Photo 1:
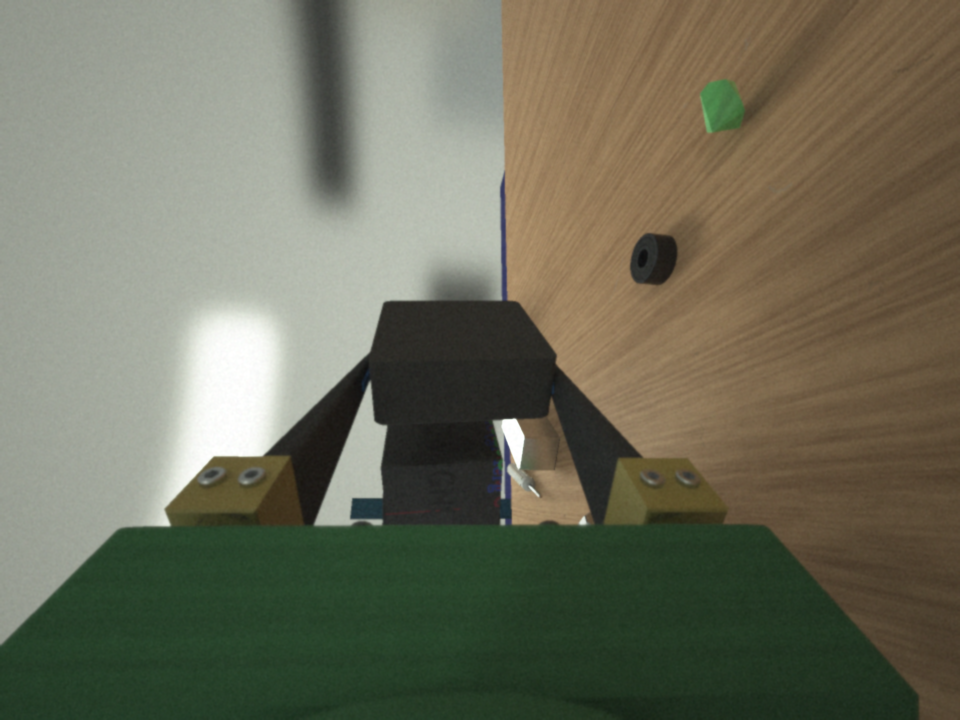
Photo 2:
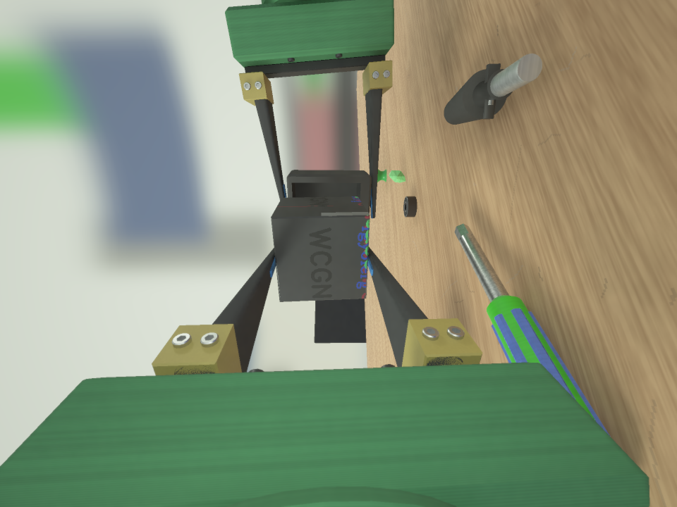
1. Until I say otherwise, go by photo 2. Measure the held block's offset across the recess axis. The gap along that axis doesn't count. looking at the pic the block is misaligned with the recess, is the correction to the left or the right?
to the right

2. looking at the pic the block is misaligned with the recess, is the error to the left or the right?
to the left

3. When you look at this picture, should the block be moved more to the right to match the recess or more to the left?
right

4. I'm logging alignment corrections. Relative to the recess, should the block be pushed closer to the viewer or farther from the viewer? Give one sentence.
It should be pushed closer to the viewer.

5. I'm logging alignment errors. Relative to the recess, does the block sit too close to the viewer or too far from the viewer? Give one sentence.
It sits too far from the viewer.
